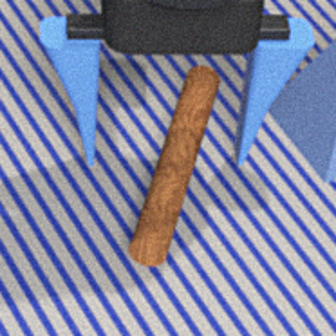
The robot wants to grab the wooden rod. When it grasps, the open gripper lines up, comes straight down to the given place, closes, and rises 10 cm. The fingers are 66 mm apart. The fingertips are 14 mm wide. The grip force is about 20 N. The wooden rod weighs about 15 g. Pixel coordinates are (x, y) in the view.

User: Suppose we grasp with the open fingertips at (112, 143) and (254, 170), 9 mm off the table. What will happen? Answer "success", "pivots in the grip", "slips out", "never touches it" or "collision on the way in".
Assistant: success
